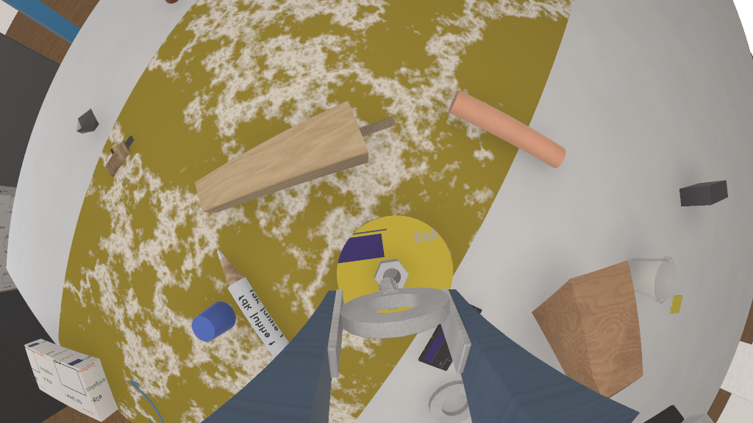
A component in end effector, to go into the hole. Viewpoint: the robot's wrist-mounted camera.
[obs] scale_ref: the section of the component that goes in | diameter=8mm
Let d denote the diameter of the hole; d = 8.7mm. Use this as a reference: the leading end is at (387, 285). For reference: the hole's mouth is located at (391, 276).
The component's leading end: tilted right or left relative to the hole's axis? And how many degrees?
0 degrees
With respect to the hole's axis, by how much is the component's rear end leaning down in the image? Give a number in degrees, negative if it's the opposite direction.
0
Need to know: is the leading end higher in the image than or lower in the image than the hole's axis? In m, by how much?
Lower, 0.0007 m
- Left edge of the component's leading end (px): (378, 285)
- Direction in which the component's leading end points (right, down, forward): [-0.03, 0.02, 1.00]
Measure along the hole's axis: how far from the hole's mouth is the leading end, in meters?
Can't tell exactly when looking along the axis: probably 0.0080 to 0.0240 m. A side view would help.
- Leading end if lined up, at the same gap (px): (395, 284)
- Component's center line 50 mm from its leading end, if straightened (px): (401, 326)
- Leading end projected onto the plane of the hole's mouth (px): (385, 278)
